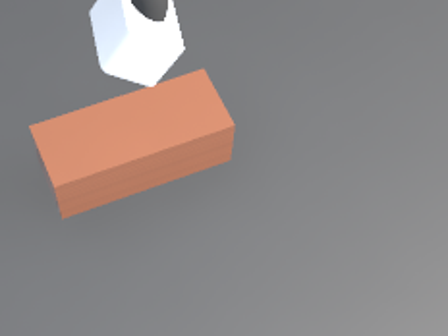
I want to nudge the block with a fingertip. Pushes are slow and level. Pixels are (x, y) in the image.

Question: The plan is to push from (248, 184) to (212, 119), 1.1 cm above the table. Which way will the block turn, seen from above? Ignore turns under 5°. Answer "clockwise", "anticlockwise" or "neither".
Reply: anticlockwise
